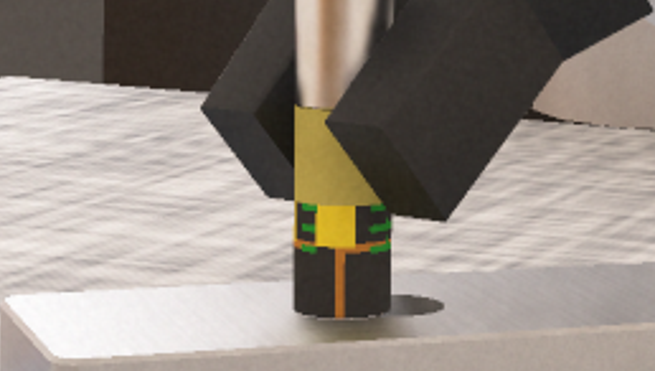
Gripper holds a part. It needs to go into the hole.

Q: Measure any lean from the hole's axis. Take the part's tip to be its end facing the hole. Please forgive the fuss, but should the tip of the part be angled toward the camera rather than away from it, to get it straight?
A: No
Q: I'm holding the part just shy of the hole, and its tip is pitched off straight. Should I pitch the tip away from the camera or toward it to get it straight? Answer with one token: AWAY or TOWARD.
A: AWAY
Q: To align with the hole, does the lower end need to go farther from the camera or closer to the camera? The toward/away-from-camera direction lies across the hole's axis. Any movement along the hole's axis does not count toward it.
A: Farther
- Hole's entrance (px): (394, 305)
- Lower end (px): (341, 311)
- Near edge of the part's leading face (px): (341, 320)
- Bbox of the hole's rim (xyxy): [343, 294, 444, 316]
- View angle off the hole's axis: 78 degrees
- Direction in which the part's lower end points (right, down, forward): [-0.02, 1.00, 0.08]
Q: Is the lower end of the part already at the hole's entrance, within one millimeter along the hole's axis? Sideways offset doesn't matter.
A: Yes
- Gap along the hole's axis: 0.4 mm
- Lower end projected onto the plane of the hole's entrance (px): (341, 315)
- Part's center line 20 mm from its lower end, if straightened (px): (345, 128)
